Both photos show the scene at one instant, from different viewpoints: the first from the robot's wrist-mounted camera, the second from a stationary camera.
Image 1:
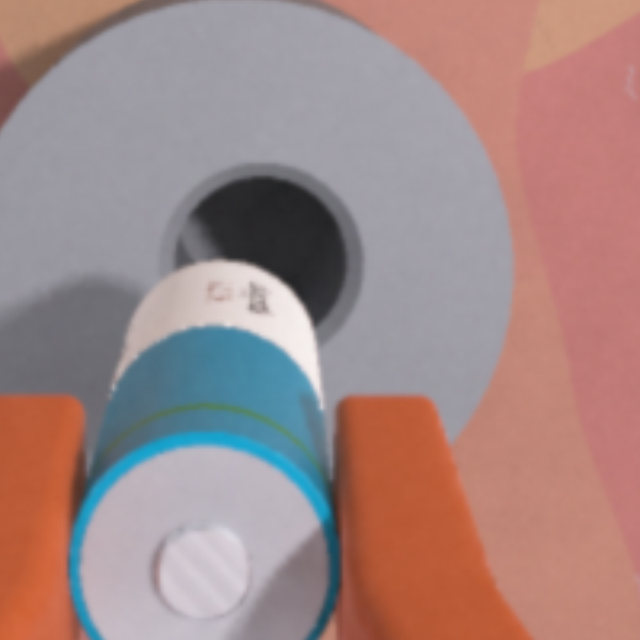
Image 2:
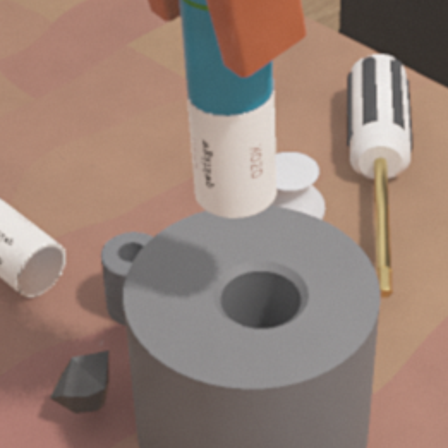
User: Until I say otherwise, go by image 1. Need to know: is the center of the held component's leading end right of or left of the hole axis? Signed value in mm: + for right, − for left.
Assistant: -5.7
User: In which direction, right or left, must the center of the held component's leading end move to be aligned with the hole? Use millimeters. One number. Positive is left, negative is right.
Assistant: -5.7
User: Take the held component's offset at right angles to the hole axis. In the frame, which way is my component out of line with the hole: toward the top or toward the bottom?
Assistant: bottom
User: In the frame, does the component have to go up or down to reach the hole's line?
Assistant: It has to go up in the frame.
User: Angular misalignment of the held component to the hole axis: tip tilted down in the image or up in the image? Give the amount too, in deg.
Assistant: 1° up
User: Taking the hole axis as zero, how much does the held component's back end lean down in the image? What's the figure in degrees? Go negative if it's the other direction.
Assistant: 1
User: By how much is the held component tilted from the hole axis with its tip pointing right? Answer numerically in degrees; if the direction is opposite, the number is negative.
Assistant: 2
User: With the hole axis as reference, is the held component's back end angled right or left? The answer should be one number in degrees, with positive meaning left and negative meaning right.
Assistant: 2
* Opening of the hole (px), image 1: [261, 264]
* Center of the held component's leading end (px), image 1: [220, 354]
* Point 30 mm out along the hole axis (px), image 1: [270, 311]
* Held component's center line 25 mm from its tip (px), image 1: [215, 414]
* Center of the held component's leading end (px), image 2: [235, 191]
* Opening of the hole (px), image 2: [260, 294]
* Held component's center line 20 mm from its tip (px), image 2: [232, 130]
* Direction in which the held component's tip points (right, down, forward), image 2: [0.08, 0.76, 0.65]
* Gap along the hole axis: 35.5 mm
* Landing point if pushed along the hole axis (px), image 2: [237, 288]
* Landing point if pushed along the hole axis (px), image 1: [216, 294]
